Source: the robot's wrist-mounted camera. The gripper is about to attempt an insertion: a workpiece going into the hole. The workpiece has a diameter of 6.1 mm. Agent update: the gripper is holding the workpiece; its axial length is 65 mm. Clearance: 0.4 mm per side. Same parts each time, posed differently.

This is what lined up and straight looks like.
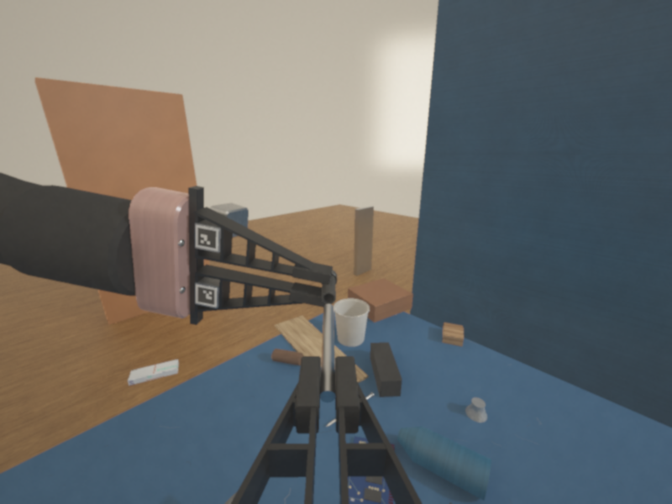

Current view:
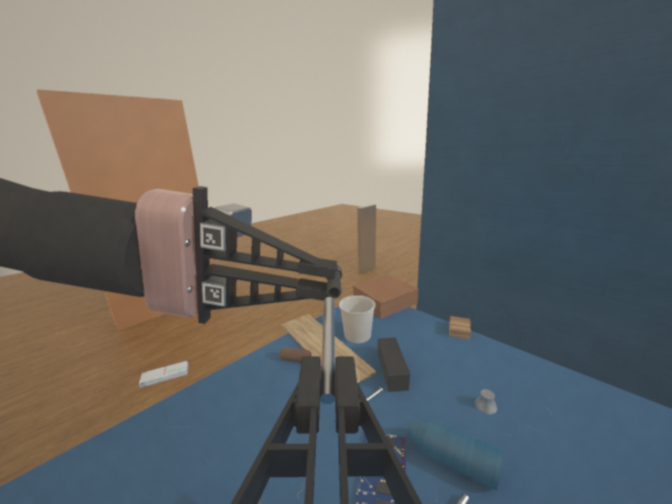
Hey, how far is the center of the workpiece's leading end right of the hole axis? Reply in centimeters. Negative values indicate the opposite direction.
-0.31
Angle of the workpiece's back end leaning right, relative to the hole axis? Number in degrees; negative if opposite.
-1
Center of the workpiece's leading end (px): x=329, y=301
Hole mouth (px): x=334, y=292
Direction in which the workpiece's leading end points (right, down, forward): [-0.01, -0.44, 0.90]

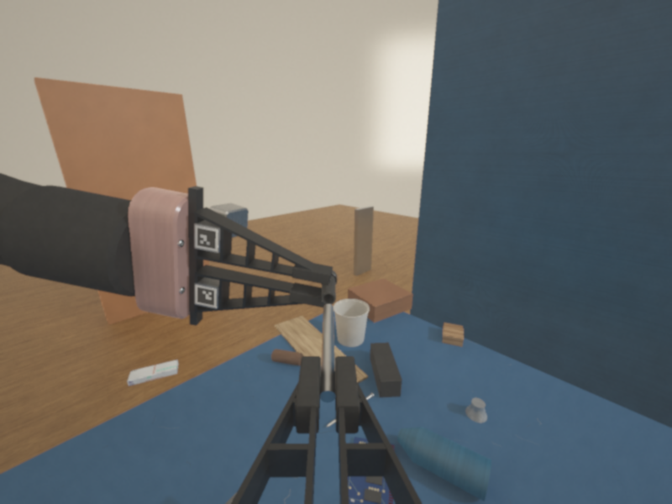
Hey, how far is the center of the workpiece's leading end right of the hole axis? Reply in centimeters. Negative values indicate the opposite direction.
-0.01
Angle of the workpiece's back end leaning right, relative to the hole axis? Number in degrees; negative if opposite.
0
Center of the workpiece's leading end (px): x=328, y=308
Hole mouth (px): x=328, y=298
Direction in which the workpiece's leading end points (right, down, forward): [-0.02, -0.35, 0.94]

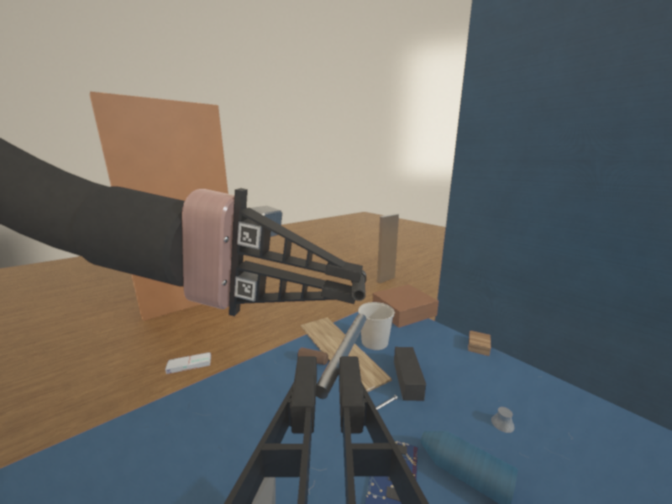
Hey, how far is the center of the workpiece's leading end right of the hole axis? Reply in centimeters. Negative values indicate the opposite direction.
+0.13
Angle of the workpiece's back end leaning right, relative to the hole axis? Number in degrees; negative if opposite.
-15
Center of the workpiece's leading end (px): x=361, y=318
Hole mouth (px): x=358, y=295
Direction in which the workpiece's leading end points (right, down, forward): [0.33, -0.24, 0.92]

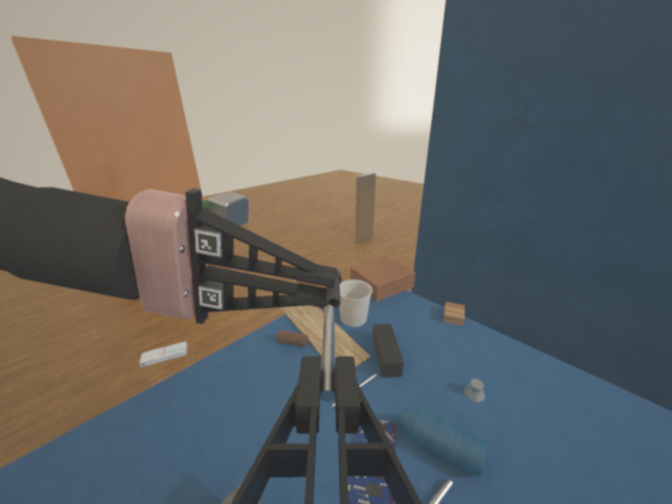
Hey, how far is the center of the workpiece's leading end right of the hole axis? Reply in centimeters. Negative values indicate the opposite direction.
-0.25
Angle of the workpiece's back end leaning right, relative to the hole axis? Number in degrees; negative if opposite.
0
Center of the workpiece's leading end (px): x=329, y=309
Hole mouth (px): x=333, y=303
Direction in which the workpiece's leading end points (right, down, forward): [-0.01, -0.33, 0.94]

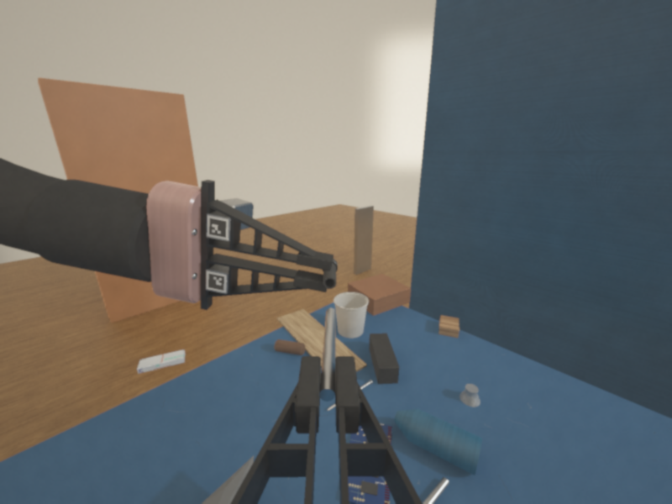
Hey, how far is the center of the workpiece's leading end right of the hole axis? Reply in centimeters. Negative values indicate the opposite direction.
+0.08
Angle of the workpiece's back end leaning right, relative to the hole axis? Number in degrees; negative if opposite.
-2
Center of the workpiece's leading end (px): x=331, y=312
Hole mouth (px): x=329, y=283
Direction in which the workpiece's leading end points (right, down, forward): [0.01, -0.30, 0.96]

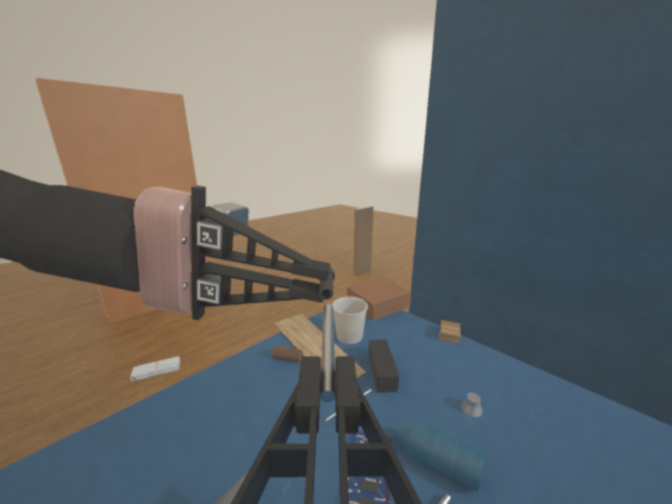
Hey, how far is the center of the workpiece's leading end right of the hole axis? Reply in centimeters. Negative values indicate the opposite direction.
+0.16
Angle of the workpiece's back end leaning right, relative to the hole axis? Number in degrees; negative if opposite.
0
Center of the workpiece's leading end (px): x=328, y=308
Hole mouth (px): x=326, y=294
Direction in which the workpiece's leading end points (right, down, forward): [-0.02, -0.35, 0.94]

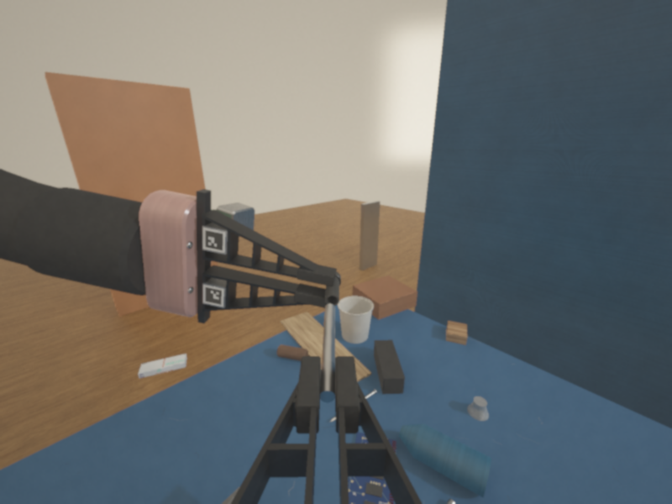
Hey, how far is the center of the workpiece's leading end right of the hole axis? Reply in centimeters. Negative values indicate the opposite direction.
-0.12
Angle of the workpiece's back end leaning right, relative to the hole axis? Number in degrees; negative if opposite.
0
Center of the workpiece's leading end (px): x=329, y=308
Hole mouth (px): x=332, y=300
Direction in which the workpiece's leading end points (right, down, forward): [0.00, -0.35, 0.94]
